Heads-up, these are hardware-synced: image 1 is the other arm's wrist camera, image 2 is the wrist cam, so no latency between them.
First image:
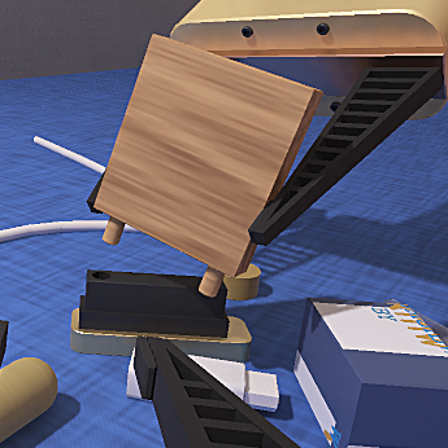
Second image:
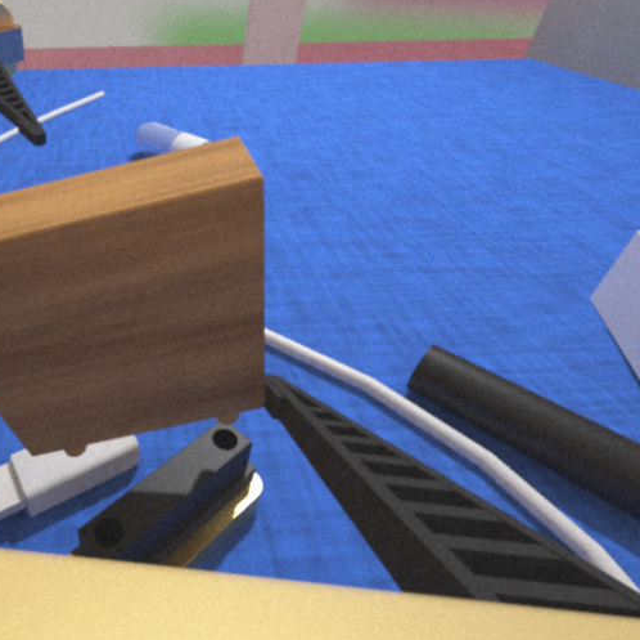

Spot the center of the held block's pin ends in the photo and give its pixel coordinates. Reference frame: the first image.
x=156, y=266
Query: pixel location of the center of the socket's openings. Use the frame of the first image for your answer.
x=155, y=278
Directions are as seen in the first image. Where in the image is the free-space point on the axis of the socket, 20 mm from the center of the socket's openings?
x=160, y=232
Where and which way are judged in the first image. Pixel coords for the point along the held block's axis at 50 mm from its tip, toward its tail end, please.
x=203, y=143
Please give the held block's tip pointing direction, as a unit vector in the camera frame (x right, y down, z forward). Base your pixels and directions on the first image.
[-0.30, 0.90, 0.31]
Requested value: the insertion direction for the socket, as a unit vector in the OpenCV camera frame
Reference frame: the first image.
[-0.06, 0.94, 0.32]
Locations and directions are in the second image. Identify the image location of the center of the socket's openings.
x=171, y=481
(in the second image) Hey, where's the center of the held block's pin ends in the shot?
x=151, y=430
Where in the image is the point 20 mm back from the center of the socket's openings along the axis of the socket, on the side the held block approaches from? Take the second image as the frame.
x=175, y=437
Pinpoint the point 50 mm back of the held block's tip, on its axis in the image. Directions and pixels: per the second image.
x=110, y=317
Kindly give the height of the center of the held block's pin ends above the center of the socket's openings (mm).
10 mm
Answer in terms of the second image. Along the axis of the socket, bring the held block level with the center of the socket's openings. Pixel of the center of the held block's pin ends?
x=150, y=451
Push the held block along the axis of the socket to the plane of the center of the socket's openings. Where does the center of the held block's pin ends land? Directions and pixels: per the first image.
x=154, y=290
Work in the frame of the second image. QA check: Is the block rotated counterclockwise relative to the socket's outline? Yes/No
No
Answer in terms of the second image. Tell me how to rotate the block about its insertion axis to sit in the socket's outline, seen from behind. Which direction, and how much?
Counterclockwise, 33 degrees
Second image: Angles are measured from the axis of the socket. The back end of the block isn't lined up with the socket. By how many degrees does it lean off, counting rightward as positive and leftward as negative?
-10°
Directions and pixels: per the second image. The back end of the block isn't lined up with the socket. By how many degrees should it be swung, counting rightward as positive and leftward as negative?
+10°
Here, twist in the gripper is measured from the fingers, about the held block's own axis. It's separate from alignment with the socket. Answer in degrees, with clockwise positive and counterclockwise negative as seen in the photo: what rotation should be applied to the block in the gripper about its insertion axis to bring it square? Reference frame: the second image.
+11°
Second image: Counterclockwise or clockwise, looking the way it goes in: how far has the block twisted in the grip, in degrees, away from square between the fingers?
counterclockwise, 11 degrees
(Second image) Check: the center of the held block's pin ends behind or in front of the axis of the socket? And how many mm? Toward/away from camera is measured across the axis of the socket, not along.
Behind, 9 mm
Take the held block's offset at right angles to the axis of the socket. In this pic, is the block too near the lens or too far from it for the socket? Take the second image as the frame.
Too far
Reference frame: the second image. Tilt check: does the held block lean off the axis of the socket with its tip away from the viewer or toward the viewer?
Away
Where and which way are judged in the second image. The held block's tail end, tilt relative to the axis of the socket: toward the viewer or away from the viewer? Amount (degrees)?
Toward, 10°
